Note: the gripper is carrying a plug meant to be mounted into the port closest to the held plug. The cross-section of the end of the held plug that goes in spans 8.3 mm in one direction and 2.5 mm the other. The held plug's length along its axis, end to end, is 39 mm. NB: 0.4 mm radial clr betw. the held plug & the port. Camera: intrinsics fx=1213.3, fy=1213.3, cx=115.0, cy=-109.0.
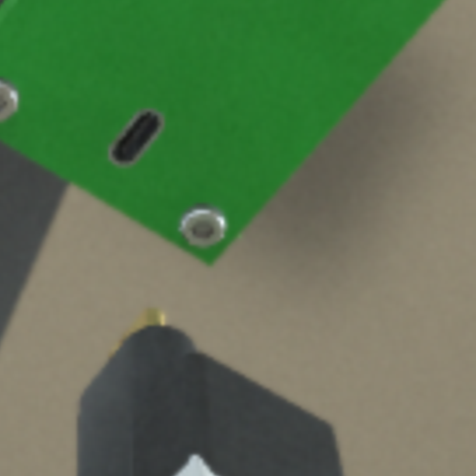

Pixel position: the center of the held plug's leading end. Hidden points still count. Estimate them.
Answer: [136, 335]

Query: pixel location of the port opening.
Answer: [136, 137]

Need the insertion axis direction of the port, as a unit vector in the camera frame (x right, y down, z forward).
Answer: [0.02, -0.35, 0.94]

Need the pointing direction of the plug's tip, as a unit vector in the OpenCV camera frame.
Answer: [-0.01, -0.29, 0.96]

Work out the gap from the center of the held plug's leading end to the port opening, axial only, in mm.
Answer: 40.1 mm

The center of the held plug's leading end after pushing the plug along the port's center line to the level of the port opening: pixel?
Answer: [138, 134]

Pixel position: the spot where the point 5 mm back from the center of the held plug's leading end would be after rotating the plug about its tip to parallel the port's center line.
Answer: [135, 368]
